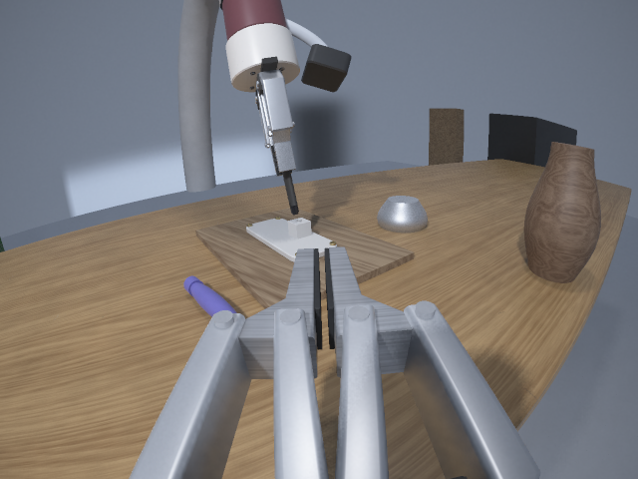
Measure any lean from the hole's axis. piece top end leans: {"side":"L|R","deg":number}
{"side":"L","deg":9}
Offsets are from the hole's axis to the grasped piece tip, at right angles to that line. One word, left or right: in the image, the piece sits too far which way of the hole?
left
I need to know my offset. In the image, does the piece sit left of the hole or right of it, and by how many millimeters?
Left of it, 2.8 mm
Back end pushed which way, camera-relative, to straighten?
Toward the camera.
